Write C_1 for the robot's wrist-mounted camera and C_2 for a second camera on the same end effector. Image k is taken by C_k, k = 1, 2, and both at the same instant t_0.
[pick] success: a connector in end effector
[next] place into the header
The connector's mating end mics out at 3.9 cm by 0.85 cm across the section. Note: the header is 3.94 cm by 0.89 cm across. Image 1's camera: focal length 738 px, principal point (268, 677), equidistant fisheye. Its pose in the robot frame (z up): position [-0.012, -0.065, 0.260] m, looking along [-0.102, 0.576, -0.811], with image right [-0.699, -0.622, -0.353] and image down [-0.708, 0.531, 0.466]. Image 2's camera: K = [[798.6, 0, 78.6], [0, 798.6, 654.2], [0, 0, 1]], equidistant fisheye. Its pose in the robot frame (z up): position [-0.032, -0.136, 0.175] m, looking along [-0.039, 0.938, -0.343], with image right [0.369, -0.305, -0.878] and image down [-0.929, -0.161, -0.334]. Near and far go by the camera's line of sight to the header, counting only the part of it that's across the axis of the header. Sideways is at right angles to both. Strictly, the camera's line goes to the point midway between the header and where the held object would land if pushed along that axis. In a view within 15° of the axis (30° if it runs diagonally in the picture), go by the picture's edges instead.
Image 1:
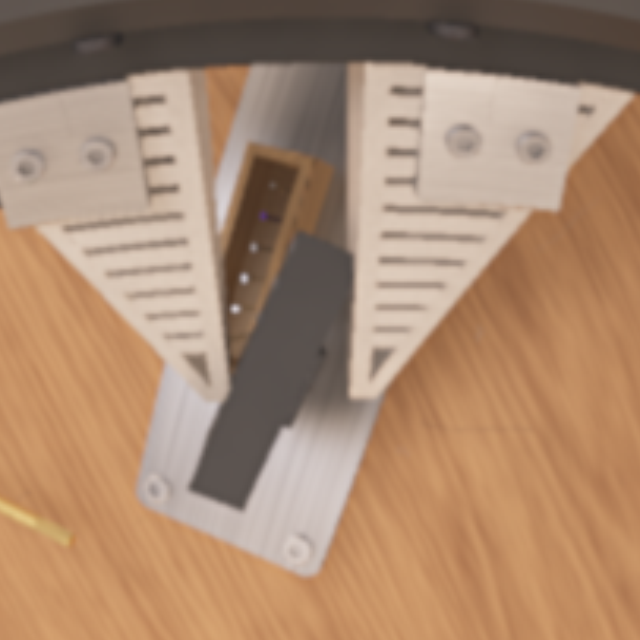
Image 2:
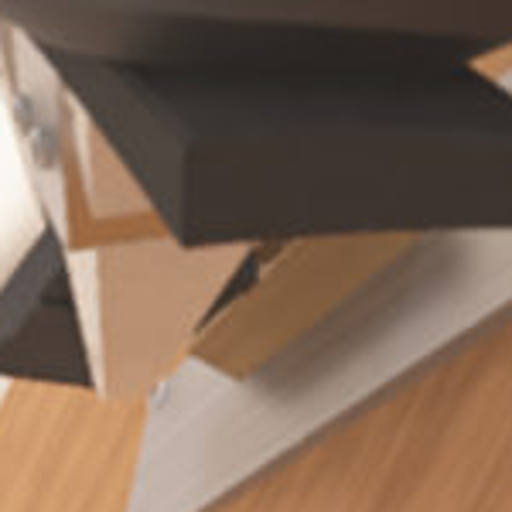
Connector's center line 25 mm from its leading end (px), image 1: (270, 377)
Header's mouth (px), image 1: (245, 262)

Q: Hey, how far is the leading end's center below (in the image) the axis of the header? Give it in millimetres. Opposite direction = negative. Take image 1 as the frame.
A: +14.6

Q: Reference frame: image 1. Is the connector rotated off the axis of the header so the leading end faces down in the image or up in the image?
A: Up

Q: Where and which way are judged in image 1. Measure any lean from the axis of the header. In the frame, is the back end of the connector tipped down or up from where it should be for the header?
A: down
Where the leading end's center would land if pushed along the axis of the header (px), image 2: (216, 340)

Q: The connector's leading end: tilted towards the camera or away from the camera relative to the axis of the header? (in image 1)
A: Away
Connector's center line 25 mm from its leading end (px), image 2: (22, 288)

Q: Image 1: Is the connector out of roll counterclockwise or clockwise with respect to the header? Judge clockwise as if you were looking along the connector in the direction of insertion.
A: Clockwise

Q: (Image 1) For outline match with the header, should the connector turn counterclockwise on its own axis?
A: Yes
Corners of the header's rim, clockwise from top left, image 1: (254, 153), (301, 165), (237, 371), (195, 356)
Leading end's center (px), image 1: (272, 343)
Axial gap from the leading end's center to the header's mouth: 6.9 mm

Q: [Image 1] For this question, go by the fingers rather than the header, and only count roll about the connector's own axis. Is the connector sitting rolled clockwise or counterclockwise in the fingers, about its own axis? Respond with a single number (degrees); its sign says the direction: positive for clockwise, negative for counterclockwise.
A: +26
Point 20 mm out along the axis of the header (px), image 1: (195, 259)
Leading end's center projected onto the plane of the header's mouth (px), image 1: (286, 341)
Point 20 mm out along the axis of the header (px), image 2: (153, 184)
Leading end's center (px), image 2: (178, 319)
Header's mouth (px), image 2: (266, 250)
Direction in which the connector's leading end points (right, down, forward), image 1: [0.02, -0.60, 0.80]

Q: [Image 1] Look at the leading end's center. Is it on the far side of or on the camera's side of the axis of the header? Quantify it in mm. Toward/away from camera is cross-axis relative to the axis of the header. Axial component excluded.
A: Camera's side, 7.0 mm

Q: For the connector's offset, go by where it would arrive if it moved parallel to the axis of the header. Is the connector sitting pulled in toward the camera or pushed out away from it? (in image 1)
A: Pulled in toward the camera, 7.0 mm.
